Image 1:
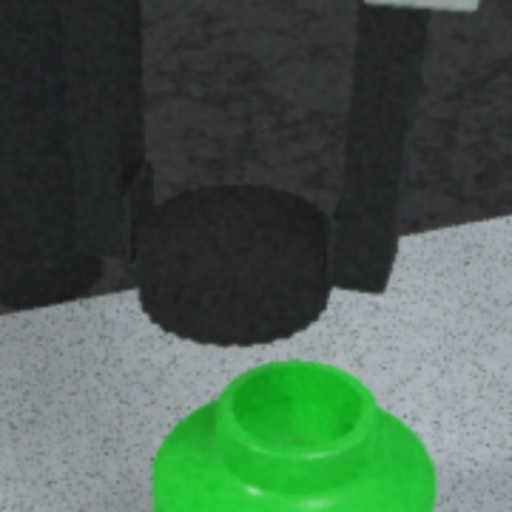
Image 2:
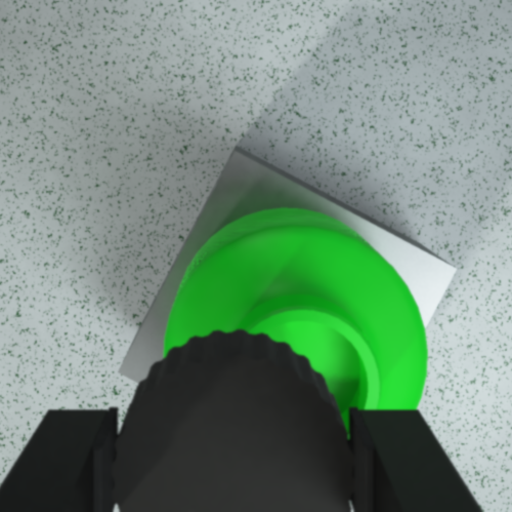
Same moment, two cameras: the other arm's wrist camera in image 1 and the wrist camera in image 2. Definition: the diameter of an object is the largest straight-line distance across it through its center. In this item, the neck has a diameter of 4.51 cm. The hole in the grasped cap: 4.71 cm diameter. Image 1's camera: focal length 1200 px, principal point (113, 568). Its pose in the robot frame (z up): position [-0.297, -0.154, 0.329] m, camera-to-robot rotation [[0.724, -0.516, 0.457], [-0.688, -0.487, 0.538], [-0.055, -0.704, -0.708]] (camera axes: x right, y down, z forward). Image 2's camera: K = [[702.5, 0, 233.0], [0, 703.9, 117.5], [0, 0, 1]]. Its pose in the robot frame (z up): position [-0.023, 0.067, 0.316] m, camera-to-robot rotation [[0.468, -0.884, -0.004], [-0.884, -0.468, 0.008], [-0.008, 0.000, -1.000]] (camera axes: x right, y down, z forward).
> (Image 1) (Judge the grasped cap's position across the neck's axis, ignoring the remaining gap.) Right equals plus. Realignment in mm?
18.6 mm
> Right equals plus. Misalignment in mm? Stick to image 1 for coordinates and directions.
-18.6 mm
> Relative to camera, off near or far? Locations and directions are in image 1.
Far
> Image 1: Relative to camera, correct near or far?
Near
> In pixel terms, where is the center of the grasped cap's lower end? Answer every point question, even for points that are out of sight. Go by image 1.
(233, 292)
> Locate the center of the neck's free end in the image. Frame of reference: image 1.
(296, 405)
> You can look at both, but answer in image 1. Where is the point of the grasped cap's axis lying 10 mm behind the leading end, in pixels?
(234, 259)
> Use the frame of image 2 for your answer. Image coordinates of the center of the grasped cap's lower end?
(233, 438)
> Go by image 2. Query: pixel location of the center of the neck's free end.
(302, 386)
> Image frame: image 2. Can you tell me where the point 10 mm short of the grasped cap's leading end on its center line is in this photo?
(233, 459)
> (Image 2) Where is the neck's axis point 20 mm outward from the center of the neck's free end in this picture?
(309, 416)
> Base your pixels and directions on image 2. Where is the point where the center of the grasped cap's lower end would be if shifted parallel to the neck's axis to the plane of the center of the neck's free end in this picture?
(234, 384)
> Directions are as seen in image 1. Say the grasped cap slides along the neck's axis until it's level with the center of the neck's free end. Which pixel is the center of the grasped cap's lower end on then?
(231, 393)
